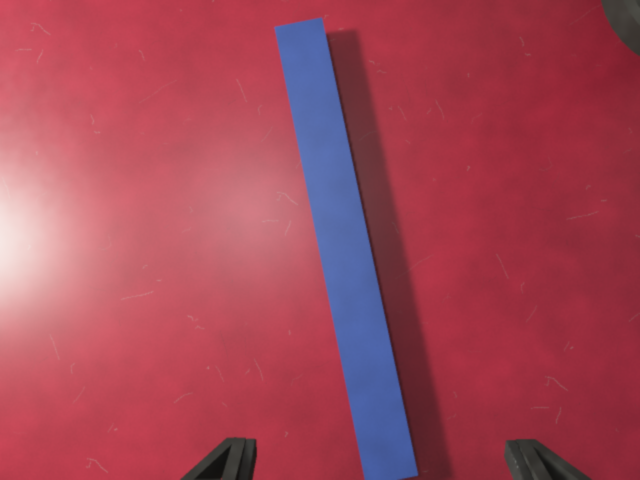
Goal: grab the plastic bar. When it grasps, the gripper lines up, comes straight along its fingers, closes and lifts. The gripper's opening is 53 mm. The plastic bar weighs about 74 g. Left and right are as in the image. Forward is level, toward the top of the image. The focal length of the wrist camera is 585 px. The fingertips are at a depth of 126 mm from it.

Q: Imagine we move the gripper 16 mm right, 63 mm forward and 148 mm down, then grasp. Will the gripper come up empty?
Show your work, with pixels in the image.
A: Open fingertips: (332, 236) and (443, 236)
Their height above the table: 5 mm
Way in: a finger hits the plastic bar at (321, 248).
Answer: Yes.

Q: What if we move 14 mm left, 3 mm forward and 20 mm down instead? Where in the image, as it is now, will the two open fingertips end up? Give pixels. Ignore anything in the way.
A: (212, 414) and (424, 415)

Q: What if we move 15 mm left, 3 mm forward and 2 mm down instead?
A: (188, 430) and (429, 431)

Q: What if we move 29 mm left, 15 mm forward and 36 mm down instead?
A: (170, 360) and (358, 360)
